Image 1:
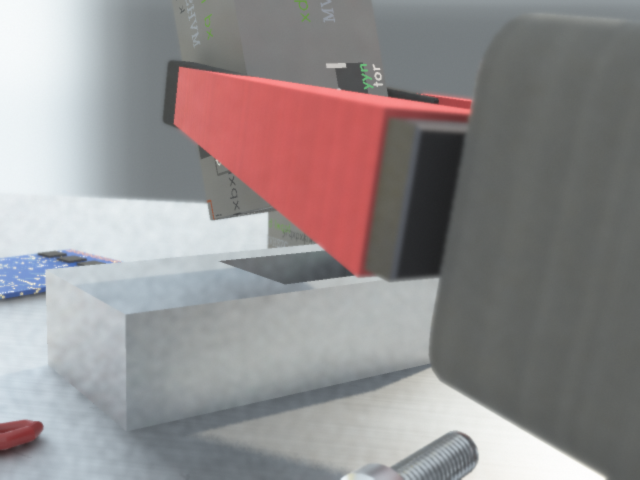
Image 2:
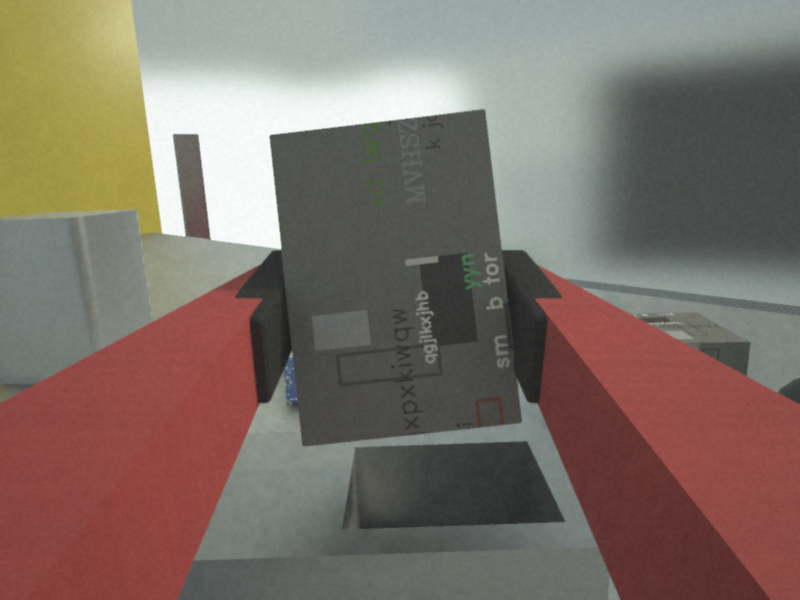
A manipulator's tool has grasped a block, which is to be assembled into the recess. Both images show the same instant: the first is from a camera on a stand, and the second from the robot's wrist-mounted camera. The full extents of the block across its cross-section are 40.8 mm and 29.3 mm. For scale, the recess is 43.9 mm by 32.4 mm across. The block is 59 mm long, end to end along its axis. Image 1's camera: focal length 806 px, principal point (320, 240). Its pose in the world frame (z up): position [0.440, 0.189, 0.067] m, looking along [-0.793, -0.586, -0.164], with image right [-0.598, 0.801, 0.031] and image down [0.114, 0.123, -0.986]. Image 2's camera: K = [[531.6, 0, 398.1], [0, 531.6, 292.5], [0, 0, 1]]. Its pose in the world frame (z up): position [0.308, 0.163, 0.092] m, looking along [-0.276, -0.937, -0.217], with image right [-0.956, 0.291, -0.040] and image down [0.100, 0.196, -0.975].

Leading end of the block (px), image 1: (306, 204)
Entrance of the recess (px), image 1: (319, 264)
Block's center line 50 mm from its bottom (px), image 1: (273, 11)
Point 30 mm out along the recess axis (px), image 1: (322, 152)
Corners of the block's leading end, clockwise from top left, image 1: (210, 220), (270, 207), (403, 187), (336, 201)
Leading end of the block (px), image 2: (411, 418)
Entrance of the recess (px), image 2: (446, 479)
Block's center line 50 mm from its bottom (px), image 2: (385, 185)
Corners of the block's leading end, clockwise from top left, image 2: (327, 414), (496, 396), (522, 423), (302, 447)
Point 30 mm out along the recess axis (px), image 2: (443, 353)
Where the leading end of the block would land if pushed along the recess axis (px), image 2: (414, 490)
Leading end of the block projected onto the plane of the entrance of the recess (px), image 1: (305, 269)
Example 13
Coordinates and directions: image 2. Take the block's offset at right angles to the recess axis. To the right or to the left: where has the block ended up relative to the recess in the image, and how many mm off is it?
To the left, 7.2 mm
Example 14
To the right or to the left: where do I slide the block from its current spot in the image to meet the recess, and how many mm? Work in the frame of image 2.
To the right, 7.2 mm
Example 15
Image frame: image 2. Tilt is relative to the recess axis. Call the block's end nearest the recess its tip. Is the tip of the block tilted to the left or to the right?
The tip is tilted to the right.
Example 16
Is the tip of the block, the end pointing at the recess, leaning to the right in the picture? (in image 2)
Yes
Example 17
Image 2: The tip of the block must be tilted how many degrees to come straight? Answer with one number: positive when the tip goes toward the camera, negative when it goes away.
-14°
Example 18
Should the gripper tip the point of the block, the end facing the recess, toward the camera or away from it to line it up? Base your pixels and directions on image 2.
Away from it
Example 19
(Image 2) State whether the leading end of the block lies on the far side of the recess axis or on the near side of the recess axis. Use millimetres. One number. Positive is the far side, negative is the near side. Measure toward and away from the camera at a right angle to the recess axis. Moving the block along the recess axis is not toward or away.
-4.0
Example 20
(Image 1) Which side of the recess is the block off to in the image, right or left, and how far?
Left, 3.7 mm
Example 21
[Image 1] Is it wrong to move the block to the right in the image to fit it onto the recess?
No
